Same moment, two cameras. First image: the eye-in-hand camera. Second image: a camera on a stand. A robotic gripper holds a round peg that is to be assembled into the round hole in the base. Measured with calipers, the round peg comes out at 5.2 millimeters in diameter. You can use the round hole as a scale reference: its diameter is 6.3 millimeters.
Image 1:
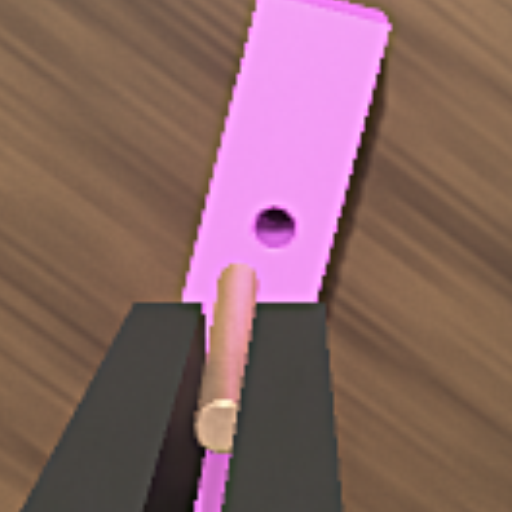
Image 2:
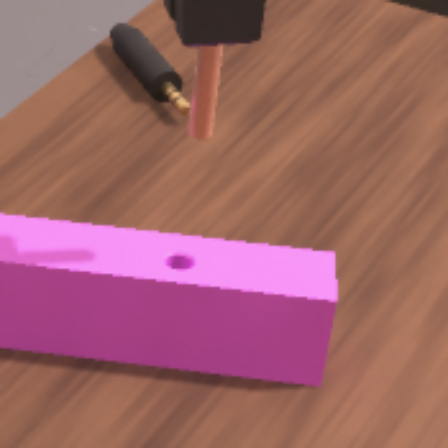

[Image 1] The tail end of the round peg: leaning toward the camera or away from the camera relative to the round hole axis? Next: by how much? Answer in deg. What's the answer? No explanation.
away, 1°
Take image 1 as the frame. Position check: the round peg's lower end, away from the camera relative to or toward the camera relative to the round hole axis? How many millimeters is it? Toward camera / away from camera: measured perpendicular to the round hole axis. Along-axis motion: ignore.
toward, 1.1 mm
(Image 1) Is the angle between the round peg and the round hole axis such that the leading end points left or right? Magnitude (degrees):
left, 2°
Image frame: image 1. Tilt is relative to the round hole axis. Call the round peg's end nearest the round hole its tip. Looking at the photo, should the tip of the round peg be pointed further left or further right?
It should be pointed further right.
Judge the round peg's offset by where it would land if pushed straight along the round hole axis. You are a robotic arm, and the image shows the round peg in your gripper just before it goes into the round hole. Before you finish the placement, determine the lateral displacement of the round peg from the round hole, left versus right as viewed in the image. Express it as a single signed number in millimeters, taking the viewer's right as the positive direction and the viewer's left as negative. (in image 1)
-3.5 mm
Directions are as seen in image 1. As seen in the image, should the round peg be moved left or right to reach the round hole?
Right
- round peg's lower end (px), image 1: (238, 281)
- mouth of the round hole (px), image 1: (274, 229)
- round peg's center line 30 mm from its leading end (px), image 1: (227, 383)
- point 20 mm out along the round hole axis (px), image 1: (268, 270)
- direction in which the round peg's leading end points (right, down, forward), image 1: [-0.04, -0.17, 0.98]
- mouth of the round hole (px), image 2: (179, 260)
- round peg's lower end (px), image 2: (199, 133)
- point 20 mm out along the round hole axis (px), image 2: (189, 182)
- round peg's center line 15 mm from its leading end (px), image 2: (207, 71)
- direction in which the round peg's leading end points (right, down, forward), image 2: [-0.04, 0.82, 0.57]
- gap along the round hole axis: 30.0 mm
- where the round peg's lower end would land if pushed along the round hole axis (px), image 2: (183, 252)
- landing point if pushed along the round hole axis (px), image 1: (253, 218)
